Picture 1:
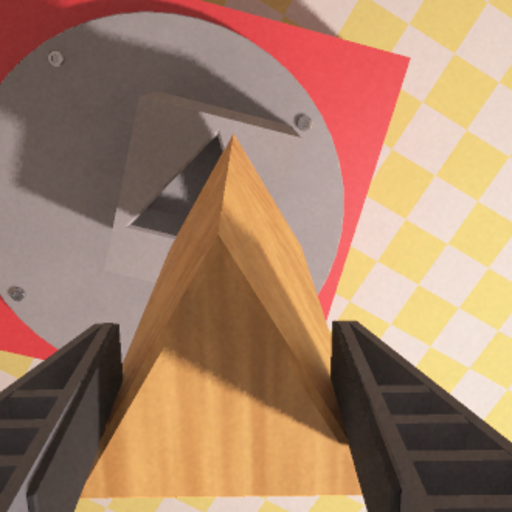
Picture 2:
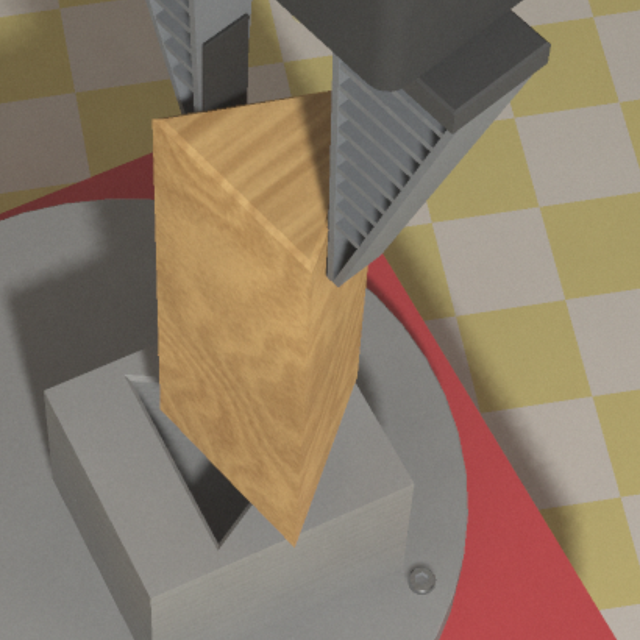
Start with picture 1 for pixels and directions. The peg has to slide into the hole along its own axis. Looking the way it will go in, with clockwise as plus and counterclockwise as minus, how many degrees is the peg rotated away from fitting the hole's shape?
-15°
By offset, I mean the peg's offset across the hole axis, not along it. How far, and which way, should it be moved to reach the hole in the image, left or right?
12.4 mm left
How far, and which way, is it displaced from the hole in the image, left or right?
12.4 mm right
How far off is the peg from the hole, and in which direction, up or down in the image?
1.7 mm up
